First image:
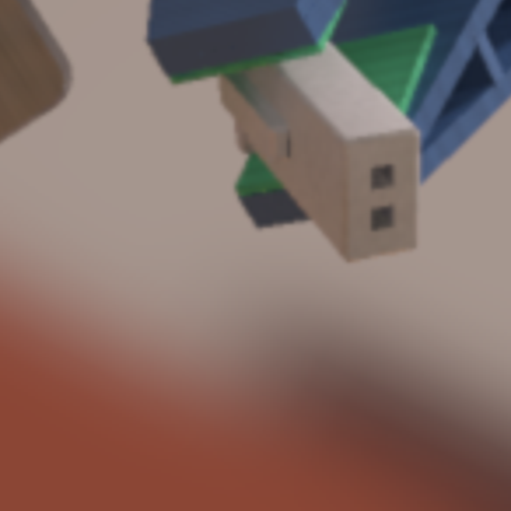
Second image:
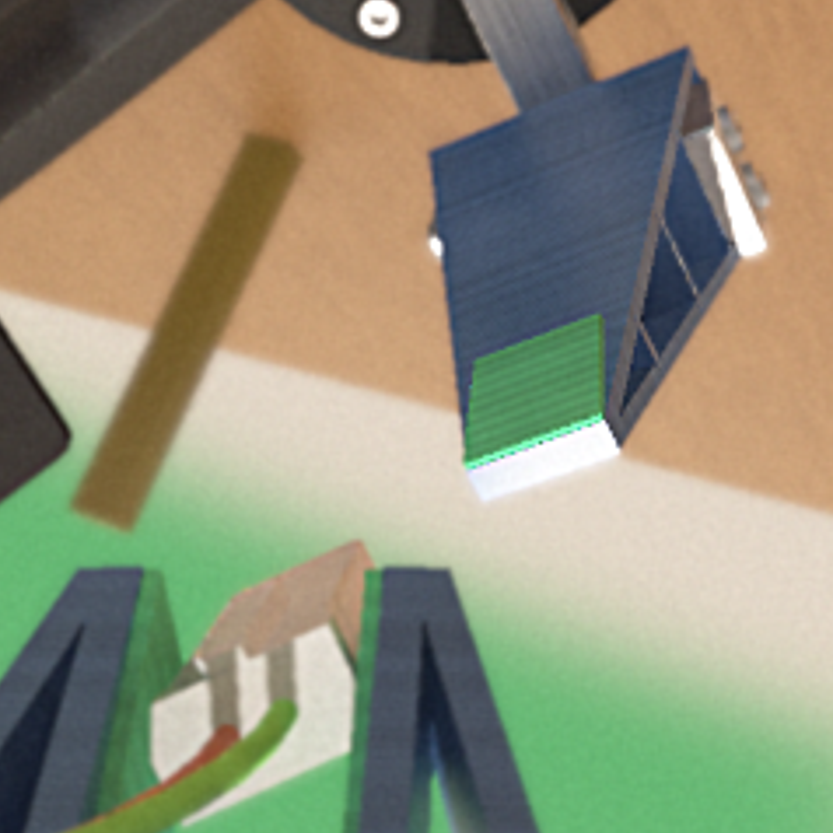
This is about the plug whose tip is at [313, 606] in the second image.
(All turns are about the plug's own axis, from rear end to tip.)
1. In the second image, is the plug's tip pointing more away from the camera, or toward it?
Away

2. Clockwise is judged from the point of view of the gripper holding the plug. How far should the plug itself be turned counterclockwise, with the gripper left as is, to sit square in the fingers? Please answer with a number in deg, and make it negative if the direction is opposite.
-25
